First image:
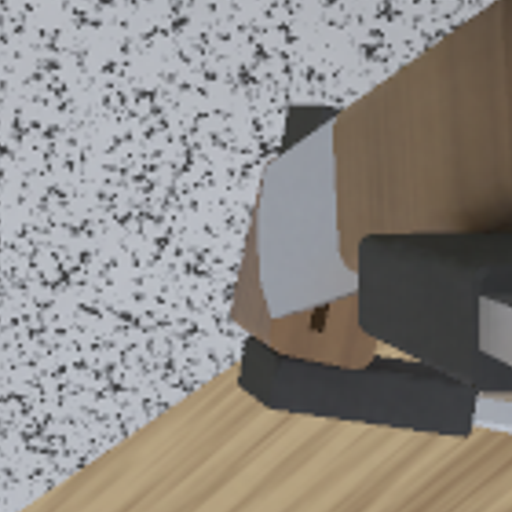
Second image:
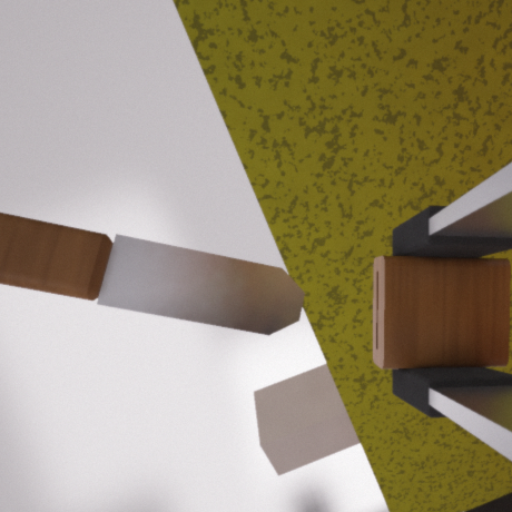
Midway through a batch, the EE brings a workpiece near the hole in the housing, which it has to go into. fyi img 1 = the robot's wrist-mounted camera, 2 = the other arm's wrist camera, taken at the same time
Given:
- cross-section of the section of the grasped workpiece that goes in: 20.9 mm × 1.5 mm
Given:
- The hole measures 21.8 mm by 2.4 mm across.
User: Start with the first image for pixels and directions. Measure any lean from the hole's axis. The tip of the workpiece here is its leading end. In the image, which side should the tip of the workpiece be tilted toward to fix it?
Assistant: Right
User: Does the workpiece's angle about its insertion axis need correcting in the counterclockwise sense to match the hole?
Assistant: No.
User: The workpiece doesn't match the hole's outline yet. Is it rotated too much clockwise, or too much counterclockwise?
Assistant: It's rotated too much counterclockwise.
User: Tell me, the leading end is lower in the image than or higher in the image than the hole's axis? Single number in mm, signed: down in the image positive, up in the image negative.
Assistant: -3.8
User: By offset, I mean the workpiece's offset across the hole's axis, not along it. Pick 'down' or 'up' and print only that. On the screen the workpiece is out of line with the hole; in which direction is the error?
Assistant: up
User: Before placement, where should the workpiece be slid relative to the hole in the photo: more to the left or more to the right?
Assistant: It should be slid more to the right.
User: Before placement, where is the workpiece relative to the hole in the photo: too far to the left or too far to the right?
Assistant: It's too far to the left.
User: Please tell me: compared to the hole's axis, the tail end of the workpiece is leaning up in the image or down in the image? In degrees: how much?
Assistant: up, 11°
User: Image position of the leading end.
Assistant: (261, 248)
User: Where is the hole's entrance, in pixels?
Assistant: (331, 262)
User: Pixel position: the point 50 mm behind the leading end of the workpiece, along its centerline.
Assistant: (356, 198)
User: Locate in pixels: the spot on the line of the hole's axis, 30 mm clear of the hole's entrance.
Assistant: (380, 279)
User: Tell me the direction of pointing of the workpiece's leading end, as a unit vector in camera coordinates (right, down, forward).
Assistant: [-0.26, 0.18, 0.95]
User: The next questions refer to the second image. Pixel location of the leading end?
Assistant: (302, 306)
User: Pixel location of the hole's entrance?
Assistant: (377, 310)
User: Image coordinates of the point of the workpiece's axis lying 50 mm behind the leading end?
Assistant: (127, 273)
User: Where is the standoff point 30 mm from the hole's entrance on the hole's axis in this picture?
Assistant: (267, 310)
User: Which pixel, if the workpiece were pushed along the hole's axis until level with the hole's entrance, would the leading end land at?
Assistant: (368, 307)
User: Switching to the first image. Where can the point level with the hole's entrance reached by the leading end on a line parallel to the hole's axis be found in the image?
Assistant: (236, 238)
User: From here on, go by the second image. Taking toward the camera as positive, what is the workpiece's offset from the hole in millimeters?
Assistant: -15.4 mm
